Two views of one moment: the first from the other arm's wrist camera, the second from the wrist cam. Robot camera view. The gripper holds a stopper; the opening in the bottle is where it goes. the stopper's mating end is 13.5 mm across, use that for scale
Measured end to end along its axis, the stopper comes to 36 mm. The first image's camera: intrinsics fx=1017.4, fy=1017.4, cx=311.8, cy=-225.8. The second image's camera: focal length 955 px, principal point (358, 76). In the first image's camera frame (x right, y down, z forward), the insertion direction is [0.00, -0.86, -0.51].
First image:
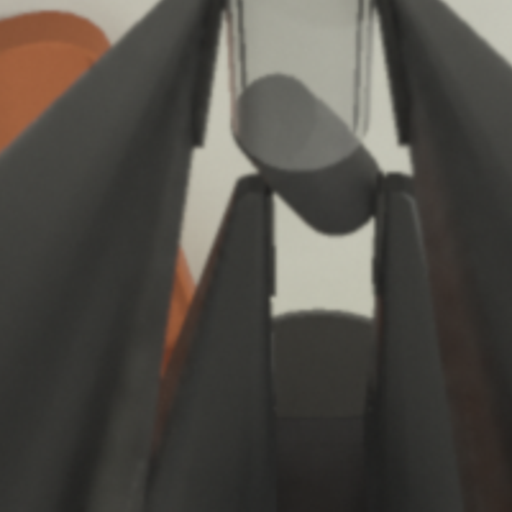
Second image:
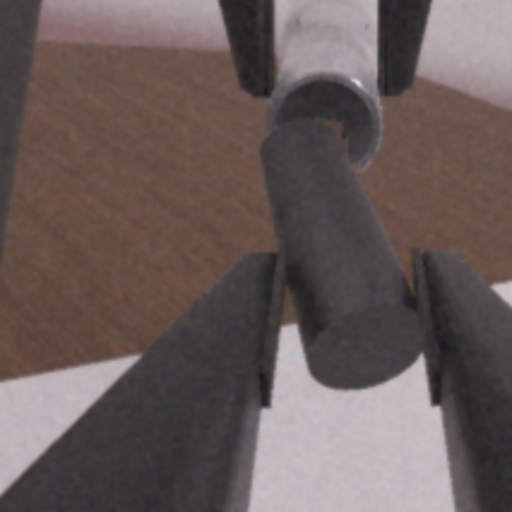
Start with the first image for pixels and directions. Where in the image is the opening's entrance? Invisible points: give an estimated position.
(300, 113)

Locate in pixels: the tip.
(273, 117)

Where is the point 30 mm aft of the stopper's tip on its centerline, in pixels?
(328, 177)

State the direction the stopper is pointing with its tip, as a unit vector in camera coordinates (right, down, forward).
[-0.25, -0.56, -0.79]

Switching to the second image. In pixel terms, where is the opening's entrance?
(323, 128)

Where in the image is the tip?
(298, 150)

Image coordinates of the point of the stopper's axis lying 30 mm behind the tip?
(355, 310)

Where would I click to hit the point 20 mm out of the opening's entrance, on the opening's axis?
(320, 172)

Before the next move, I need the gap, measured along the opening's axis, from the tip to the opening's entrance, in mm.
3 mm

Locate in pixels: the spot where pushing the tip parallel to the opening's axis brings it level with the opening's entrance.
(300, 143)

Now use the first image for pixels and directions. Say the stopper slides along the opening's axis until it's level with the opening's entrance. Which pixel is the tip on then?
(272, 99)

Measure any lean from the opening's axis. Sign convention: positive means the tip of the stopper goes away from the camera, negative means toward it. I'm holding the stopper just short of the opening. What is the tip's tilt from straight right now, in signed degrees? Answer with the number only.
-23

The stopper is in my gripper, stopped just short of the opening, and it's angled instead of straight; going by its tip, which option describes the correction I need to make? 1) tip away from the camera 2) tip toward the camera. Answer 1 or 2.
1

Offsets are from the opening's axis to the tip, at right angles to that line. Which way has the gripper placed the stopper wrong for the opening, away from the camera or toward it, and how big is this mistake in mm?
Away from the camera, 2 mm.

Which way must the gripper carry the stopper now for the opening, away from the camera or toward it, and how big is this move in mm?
Toward the camera, 2 mm.

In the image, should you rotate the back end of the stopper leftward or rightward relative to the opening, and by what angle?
Leftward, 15°

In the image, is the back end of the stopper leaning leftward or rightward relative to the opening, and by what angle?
Rightward, 15°
